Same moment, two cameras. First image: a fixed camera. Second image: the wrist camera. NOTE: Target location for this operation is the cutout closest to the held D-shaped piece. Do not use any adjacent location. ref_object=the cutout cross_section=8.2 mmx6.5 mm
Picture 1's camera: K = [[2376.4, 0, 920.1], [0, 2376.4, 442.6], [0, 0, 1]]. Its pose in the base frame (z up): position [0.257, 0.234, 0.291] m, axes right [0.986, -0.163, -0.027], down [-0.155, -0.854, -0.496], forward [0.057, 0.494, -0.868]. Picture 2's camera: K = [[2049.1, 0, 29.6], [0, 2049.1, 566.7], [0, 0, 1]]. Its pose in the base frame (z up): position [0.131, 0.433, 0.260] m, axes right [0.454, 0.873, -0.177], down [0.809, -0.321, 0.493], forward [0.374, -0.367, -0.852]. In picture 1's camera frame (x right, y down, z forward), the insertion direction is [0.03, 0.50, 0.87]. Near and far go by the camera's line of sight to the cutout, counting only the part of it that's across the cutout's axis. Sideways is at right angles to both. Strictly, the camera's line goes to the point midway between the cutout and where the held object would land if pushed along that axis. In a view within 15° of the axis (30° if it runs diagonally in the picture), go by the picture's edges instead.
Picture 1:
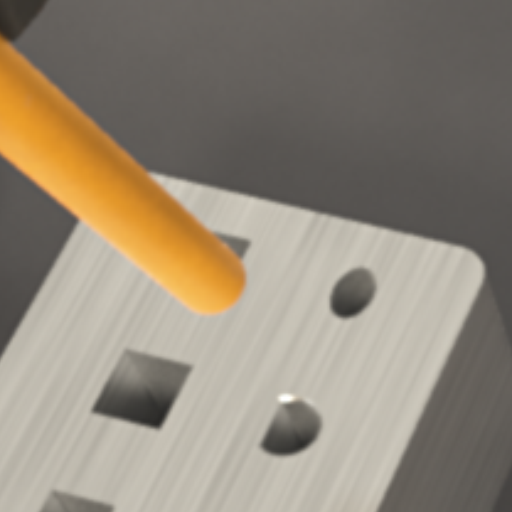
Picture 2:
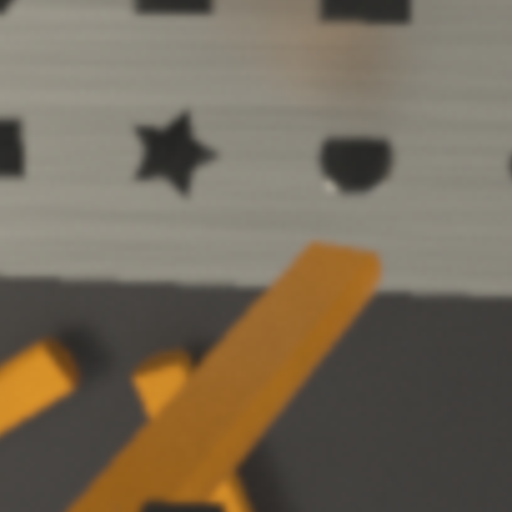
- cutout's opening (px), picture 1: (287, 426)
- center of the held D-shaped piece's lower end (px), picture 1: (212, 280)
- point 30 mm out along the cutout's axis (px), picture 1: (219, 294)
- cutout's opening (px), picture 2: (356, 159)
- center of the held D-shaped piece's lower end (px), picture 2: (342, 267)
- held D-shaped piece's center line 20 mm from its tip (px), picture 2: (272, 349)
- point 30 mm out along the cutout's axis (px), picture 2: (344, 257)
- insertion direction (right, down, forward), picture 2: [0.18, -0.49, 0.85]
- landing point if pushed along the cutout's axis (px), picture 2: (355, 159)
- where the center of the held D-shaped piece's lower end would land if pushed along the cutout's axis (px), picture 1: (286, 426)
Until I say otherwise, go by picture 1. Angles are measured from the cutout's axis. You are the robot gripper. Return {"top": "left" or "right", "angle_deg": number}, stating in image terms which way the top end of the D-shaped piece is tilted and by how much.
{"top": "left", "angle_deg": 9.9}
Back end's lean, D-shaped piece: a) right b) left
b
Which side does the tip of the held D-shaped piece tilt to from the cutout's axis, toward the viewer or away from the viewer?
away
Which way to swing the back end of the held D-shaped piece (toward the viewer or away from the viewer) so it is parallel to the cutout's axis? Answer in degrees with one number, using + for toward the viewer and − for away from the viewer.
-11.8
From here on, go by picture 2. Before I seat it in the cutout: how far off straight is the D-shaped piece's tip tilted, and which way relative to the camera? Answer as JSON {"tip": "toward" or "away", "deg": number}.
{"tip": "toward", "deg": 2.8}
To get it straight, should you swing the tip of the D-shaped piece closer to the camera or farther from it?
farther
